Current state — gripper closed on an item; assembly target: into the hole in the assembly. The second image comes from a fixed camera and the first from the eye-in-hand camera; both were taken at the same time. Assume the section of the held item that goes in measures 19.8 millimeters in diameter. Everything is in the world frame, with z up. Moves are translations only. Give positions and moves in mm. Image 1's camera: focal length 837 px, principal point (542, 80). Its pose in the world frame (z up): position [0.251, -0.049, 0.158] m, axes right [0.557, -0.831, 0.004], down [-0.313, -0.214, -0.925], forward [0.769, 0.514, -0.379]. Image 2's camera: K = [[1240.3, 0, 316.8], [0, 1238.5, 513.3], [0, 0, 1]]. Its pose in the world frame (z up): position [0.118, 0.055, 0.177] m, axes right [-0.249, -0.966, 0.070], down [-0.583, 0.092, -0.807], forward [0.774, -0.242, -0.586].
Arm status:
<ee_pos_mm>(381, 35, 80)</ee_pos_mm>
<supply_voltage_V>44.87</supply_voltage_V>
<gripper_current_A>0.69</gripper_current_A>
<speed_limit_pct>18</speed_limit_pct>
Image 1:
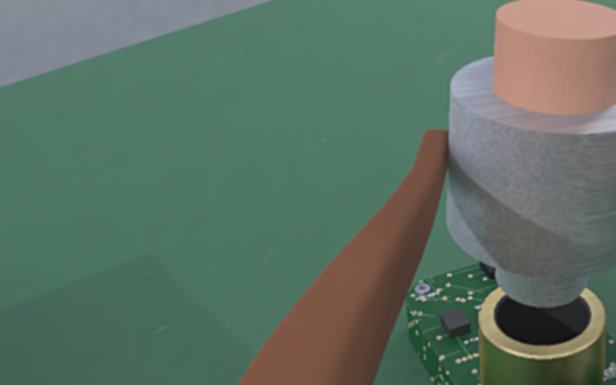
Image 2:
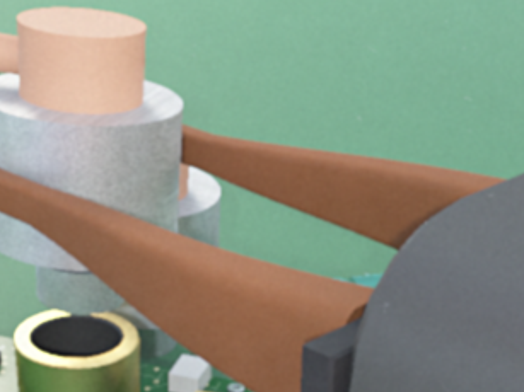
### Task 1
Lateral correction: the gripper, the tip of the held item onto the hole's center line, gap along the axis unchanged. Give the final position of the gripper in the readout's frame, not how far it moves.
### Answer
(383, 36, 80)
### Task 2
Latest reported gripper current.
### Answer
0.69 A
